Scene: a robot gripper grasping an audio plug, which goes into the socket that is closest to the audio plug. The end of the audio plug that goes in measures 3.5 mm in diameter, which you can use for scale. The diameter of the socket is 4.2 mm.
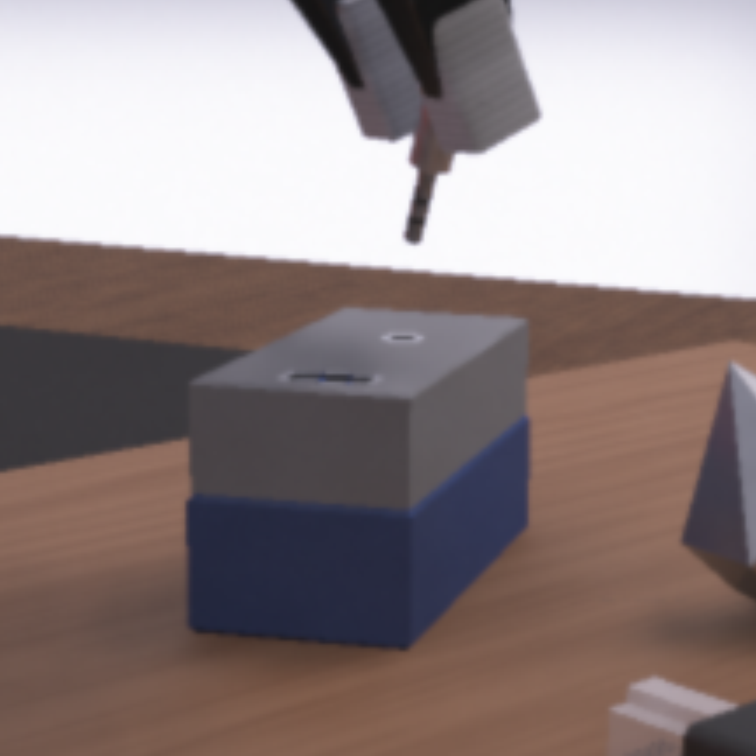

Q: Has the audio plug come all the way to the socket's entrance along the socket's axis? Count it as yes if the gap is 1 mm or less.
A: No
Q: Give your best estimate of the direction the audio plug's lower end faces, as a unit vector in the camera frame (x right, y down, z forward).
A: [-0.26, 0.87, 0.42]
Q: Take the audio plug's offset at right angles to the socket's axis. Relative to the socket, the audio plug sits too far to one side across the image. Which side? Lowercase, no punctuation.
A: right
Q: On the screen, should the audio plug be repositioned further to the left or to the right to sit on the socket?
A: It should be repositioned further to the left.
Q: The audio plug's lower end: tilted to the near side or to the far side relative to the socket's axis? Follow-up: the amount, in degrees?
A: Hard to tell from this view: somewhere between 2 deg to the far side and 42 deg to the far side. I'd look again from closer, or from another side.
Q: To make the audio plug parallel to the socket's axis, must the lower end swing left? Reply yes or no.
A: No
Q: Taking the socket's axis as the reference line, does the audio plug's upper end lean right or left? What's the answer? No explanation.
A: Right
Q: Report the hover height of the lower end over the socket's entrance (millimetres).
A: 16.3 mm
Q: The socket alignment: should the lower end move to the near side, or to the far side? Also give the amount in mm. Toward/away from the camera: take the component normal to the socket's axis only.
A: Can't tell exactly from this view: somewhere between 4.0 mm to the near side and 10.0 mm to the far side. A closer look or another angle would help.
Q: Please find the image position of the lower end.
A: (411, 242)
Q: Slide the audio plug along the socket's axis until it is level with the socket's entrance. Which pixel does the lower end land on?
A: (411, 340)
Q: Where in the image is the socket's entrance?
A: (402, 338)
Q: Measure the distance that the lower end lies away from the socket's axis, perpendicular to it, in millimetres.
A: 2.6 mm
